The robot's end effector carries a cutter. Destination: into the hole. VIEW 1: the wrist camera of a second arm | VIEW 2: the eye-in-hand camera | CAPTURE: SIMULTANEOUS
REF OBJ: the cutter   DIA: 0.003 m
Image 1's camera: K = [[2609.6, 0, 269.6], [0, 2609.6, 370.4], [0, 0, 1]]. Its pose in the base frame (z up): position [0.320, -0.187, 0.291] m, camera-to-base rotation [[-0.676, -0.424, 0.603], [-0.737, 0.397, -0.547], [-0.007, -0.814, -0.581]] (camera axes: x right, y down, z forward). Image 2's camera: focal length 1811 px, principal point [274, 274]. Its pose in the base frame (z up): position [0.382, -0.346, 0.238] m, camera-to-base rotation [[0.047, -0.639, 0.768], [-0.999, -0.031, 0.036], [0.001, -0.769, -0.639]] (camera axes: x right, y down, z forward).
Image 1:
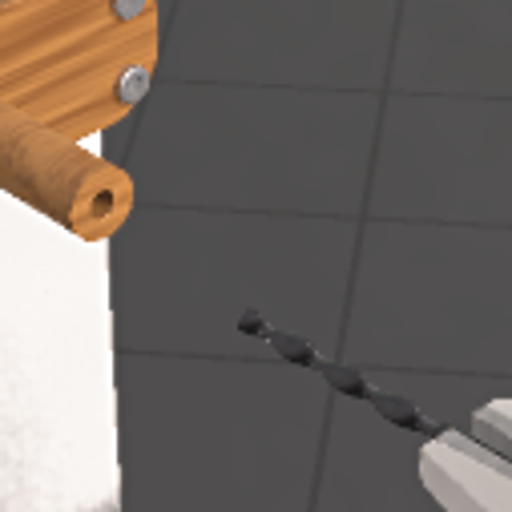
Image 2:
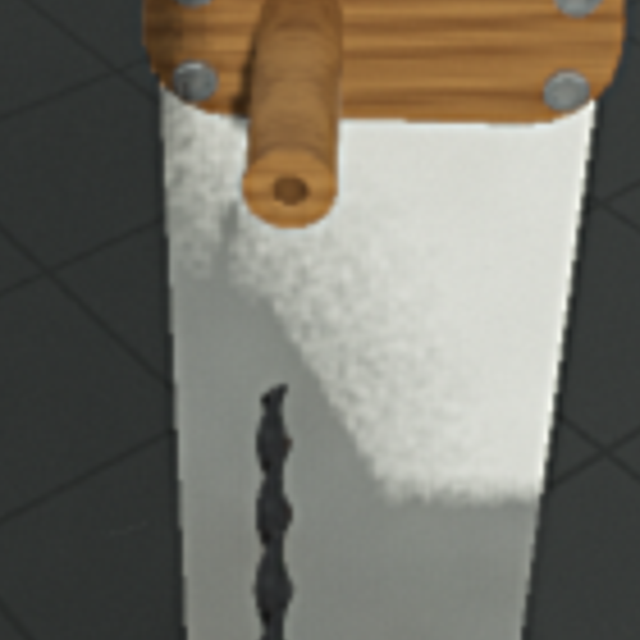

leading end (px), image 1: [245, 318]
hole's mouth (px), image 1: [102, 205]
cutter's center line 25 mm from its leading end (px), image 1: [417, 420]
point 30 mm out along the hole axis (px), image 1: [283, 314]
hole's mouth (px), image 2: [289, 191]
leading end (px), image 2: [274, 394]
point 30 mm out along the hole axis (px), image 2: [274, 414]
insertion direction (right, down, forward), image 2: [0.05, -0.64, 0.77]
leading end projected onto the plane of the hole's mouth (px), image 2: [286, 217]
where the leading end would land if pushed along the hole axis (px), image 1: [101, 229]

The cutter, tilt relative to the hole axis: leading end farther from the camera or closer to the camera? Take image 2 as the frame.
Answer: closer

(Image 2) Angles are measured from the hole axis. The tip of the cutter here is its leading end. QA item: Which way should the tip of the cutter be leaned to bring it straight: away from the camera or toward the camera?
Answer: The tip should be leaned 2° away from the camera.

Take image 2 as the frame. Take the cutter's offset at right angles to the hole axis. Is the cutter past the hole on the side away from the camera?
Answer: Yes

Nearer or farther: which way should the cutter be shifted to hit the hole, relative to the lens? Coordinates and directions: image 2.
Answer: Nearer

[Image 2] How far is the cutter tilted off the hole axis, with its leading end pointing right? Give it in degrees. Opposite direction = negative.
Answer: -3

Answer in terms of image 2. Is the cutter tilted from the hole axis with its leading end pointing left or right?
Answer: left

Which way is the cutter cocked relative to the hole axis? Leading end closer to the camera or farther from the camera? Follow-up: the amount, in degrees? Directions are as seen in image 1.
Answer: closer, 3°

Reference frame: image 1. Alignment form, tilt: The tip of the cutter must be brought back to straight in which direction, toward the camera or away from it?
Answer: The tip must be brought back 3° away from the camera.
